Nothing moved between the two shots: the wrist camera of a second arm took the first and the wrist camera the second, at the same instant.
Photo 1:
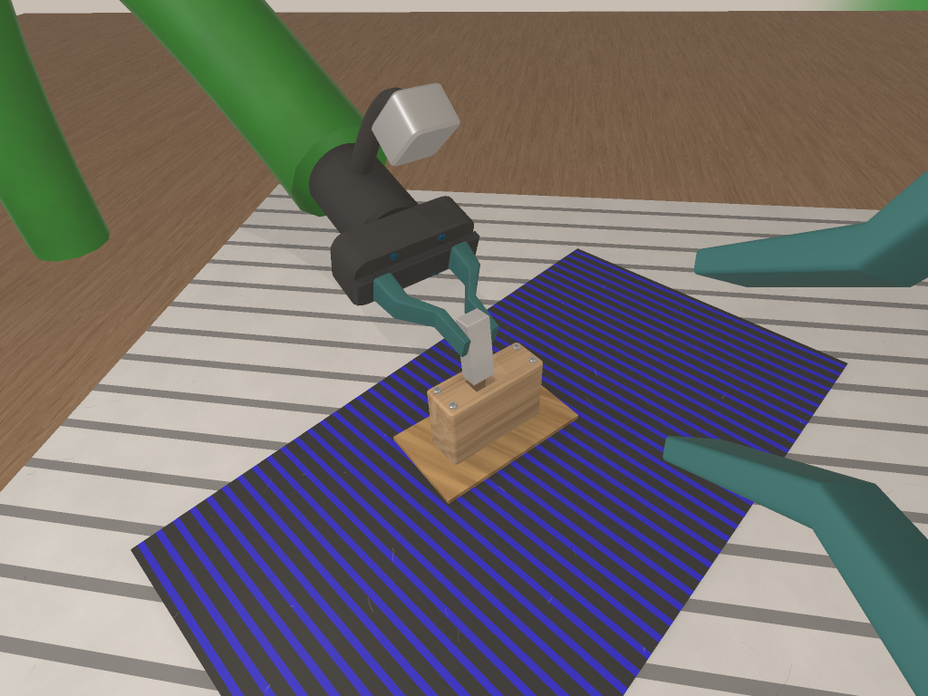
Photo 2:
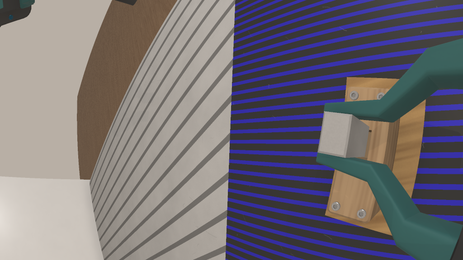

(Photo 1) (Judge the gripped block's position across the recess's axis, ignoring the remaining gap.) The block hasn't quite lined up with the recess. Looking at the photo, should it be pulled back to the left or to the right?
It should be pulled back to the right.
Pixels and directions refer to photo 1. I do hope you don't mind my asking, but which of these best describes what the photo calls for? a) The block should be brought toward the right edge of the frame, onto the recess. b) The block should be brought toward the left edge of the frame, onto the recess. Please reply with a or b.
a
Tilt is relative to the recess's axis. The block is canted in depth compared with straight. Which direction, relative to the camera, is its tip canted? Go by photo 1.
Toward the camera
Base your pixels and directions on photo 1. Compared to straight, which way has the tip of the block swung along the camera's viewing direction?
Toward the camera
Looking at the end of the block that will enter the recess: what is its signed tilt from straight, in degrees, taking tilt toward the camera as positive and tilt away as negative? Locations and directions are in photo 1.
3°
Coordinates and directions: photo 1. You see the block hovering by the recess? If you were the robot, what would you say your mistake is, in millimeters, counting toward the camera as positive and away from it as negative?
+1.1 mm
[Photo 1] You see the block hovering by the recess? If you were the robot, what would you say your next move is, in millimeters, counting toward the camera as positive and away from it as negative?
-1.1 mm
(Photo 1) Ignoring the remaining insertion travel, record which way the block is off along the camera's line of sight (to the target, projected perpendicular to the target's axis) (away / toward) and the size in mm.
Toward, 1.1 mm
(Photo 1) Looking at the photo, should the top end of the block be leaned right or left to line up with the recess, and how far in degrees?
Right, 4°
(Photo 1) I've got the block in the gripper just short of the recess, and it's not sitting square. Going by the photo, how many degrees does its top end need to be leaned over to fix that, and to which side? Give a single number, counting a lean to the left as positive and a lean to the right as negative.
-4°
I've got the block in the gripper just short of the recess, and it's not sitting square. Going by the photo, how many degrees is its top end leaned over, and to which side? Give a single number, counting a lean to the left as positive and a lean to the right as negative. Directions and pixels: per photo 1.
4°
